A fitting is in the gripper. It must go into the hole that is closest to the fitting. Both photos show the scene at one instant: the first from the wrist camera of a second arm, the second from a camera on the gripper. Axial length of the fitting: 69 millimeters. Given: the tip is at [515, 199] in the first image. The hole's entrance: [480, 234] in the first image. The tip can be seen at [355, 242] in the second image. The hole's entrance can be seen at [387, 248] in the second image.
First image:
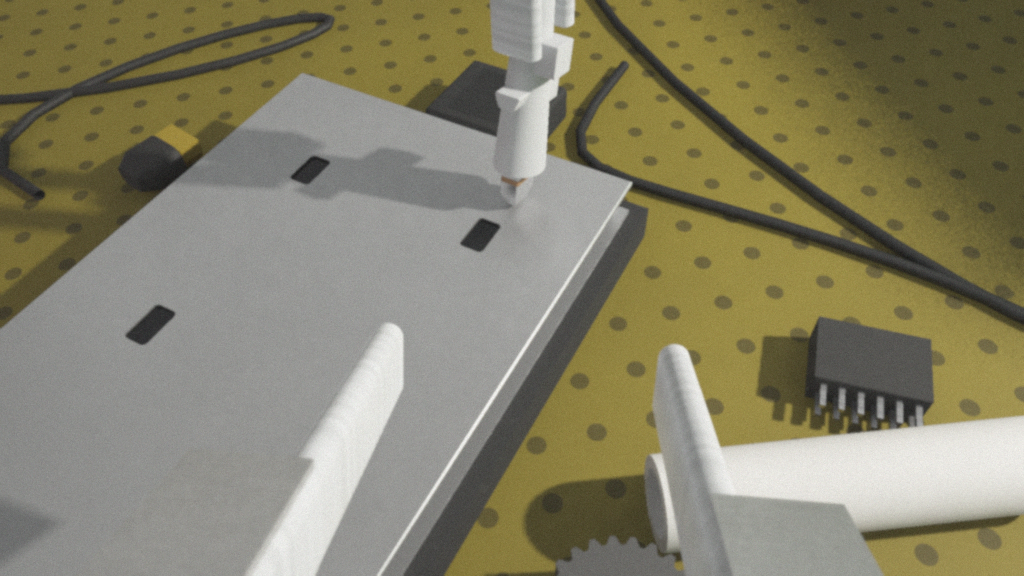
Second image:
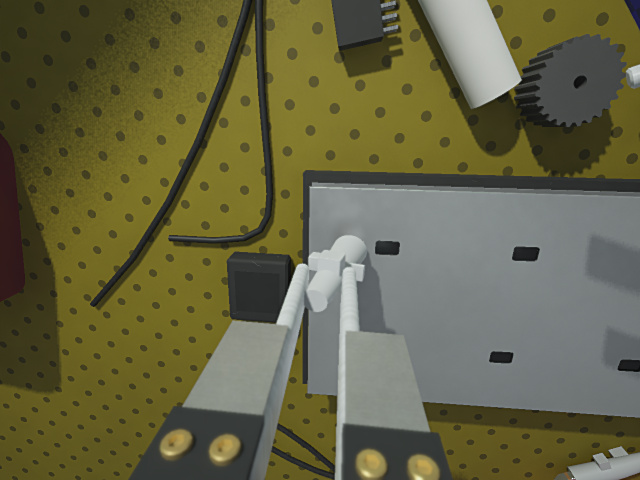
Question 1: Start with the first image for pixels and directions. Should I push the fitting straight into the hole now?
Not yet. Tilt the fitting's back end 7 deg left and 11 deg to the near side, pivoting on its tip. Move the fitting 11.4 mm left and 13.5 mm to the near side. Then slide it straight in.
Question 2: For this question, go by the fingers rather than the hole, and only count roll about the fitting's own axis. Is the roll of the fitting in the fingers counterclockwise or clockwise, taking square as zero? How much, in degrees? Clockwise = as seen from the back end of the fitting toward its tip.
0 deg
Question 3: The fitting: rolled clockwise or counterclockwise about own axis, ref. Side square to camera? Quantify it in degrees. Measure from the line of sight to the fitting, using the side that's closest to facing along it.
clockwise, 26 deg
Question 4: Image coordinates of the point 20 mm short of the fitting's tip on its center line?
[521, 142]
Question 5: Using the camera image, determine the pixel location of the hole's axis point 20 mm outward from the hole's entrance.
[476, 186]
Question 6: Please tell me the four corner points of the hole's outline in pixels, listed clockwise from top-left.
[480, 217], [501, 225], [480, 252], [459, 244]
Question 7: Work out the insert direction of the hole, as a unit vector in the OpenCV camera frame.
[0.03, 0.64, 0.77]
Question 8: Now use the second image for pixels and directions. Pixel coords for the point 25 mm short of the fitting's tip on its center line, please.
[344, 258]
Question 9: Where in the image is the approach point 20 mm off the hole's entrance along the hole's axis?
[392, 262]
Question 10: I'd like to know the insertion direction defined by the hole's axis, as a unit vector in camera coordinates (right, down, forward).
[0.08, -0.33, 0.94]
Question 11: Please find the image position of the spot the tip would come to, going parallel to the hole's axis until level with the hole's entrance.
[355, 242]
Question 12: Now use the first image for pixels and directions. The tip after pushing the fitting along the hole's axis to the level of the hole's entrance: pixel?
[515, 201]
